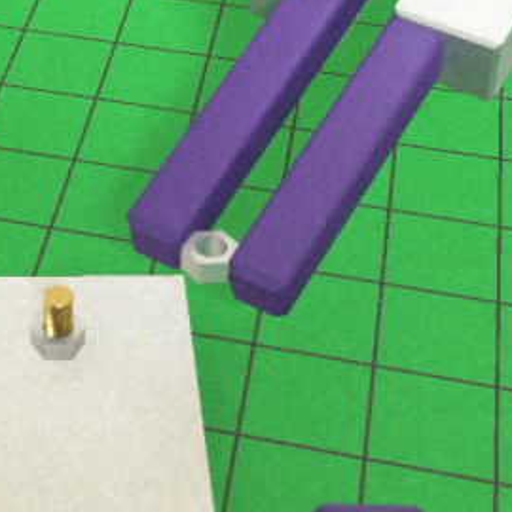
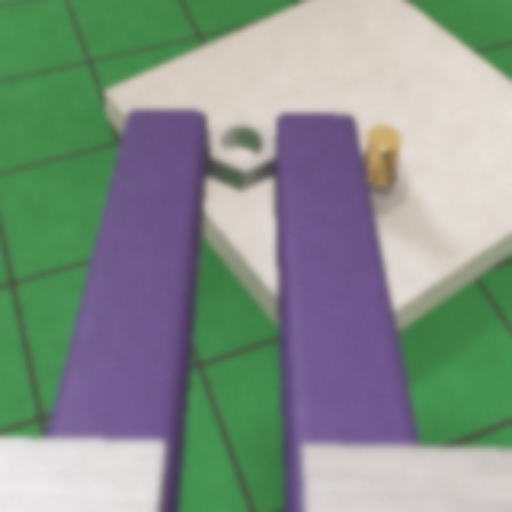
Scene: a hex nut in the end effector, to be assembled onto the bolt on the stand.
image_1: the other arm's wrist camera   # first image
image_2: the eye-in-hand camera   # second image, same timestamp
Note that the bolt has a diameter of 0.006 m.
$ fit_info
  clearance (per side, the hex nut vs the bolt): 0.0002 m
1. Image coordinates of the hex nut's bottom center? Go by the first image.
(209,267)
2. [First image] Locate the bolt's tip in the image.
(58,295)
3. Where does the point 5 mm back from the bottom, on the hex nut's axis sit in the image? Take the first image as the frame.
(211,247)
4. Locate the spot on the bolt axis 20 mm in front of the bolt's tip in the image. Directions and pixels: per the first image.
(60,219)
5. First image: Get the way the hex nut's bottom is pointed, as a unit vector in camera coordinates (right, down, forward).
[0.03, 0.78, 0.63]
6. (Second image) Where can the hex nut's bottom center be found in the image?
(239,164)
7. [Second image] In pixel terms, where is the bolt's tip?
(384,136)
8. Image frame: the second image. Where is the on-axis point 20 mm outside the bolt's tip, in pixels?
(397,47)
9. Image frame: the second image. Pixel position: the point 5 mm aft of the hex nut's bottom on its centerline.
(242,142)
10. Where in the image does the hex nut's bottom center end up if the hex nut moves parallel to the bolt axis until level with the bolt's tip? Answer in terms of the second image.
(238,204)
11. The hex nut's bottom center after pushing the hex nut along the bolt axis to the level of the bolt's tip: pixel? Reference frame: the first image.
(205,301)
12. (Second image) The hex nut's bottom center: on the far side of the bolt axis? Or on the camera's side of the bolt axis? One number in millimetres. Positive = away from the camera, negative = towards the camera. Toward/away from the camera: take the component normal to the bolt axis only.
-17.8
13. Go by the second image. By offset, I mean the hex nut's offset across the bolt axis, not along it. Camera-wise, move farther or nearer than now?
Farther
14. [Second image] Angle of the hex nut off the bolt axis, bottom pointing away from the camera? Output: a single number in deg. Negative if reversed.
1.9
